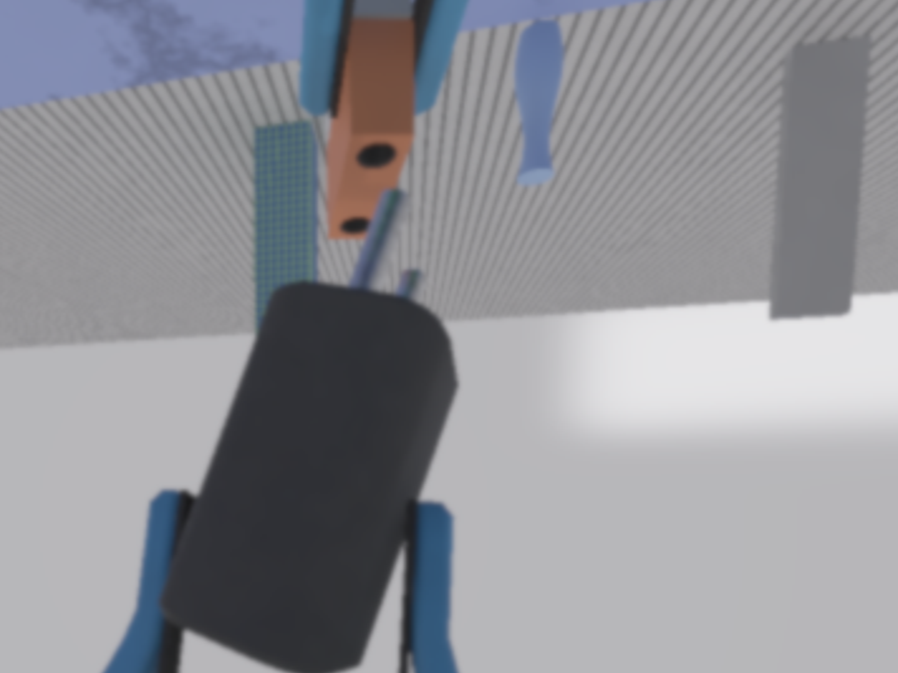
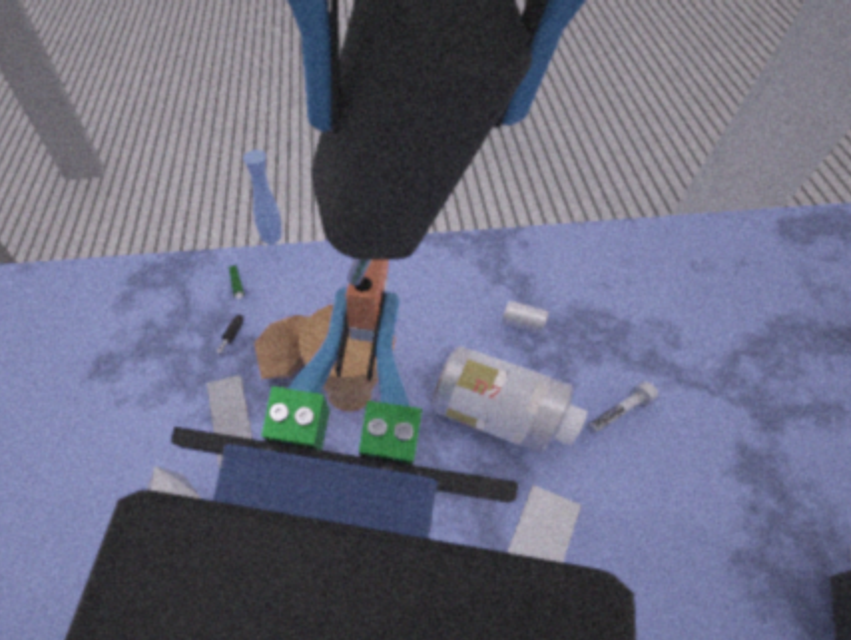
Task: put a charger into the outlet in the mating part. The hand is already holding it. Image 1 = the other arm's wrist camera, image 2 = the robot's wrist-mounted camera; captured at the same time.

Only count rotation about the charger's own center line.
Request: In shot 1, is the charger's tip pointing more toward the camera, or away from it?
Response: away

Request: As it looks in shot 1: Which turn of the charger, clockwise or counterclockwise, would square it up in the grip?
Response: clockwise

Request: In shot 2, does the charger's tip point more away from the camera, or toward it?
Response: away
